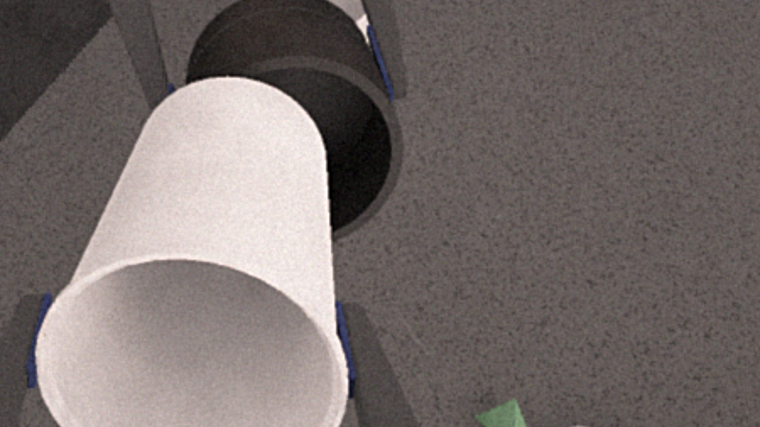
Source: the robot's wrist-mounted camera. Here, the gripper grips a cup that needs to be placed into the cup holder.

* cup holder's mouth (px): [291, 159]
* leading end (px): [230, 164]
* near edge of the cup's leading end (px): [220, 77]
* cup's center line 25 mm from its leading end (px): [221, 213]
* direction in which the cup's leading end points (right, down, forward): [0.14, -0.52, 0.84]
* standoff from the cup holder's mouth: 2.9 mm
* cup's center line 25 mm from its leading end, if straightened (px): [232, 214]
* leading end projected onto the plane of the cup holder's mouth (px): [230, 159]
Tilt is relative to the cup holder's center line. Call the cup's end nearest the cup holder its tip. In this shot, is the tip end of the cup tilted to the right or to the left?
It's tilted to the right.
